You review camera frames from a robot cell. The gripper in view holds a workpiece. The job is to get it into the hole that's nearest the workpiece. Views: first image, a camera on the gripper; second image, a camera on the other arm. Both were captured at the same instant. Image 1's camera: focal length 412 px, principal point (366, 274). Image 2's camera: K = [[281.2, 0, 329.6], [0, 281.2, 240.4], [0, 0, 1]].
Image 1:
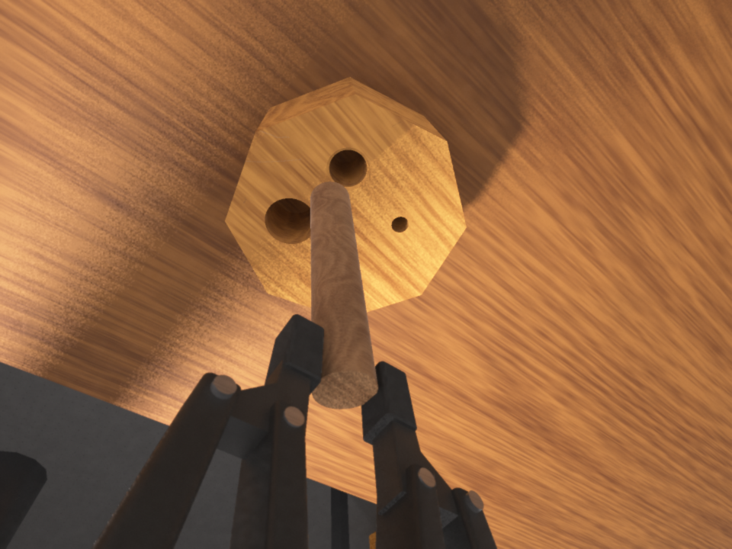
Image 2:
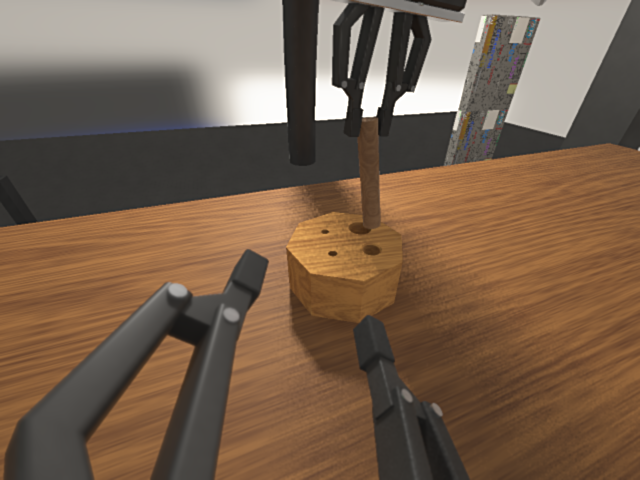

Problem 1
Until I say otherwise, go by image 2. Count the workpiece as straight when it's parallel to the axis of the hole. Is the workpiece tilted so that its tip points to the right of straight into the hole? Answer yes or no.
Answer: yes
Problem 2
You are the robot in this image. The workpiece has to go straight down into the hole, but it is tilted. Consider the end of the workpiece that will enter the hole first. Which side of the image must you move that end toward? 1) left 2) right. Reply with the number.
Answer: 1
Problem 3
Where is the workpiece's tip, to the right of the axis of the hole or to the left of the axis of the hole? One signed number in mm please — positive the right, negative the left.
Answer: -3
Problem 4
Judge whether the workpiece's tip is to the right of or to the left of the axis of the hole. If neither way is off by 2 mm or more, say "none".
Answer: left
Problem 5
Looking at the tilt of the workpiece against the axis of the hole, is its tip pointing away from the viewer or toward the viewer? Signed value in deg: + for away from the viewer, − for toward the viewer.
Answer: -1
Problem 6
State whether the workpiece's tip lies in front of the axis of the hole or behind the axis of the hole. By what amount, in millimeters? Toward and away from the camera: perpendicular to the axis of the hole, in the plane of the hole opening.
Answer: behind, 11 mm
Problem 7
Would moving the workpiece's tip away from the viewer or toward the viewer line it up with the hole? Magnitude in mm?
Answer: toward, 11 mm
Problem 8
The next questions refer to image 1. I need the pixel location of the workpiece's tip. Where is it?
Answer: (330, 199)
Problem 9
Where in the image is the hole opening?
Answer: (348, 169)
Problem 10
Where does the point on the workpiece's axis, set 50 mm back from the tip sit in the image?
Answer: (335, 267)
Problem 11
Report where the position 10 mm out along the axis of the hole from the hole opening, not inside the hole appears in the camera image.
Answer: (349, 176)
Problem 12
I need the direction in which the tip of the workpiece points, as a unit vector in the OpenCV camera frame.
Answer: [-0.11, -0.65, 0.75]
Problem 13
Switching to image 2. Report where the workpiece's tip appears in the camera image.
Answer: (371, 224)
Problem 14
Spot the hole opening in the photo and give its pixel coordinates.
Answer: (371, 249)
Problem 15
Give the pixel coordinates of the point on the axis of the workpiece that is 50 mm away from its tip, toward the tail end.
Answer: (369, 179)
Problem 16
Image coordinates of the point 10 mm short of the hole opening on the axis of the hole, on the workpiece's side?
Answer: (372, 241)
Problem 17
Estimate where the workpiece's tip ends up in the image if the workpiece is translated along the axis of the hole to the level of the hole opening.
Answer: (369, 242)
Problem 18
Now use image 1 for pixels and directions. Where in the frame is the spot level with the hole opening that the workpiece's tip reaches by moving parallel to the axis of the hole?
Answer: (329, 181)
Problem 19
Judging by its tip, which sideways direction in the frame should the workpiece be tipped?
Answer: Right
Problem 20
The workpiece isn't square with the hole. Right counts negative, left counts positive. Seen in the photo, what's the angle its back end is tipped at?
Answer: -2°
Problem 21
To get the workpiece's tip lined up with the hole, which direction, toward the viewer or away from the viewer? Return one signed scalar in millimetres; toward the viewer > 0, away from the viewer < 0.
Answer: 6
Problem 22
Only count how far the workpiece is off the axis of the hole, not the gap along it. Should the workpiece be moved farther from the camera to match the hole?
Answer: No
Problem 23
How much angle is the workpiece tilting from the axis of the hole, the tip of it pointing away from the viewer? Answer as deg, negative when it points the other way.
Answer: -8
